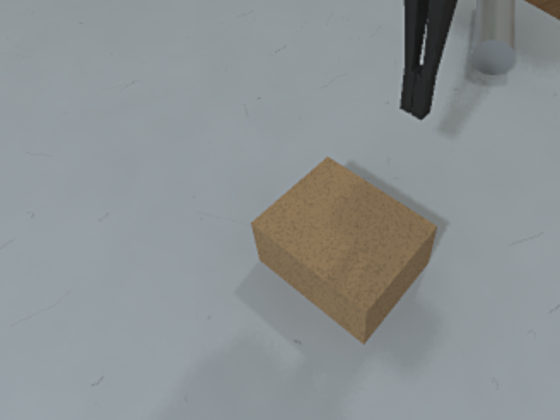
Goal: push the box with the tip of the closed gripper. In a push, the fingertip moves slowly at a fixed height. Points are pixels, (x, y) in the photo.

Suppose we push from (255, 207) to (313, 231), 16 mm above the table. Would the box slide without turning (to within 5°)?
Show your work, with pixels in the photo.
In the photo, it goes mostly right.
The center of mass is at (344, 244).
The push's line passes through the center of mass.
Pushing right, through the center of mass, slides it with almost no turn.
Answer: Yes
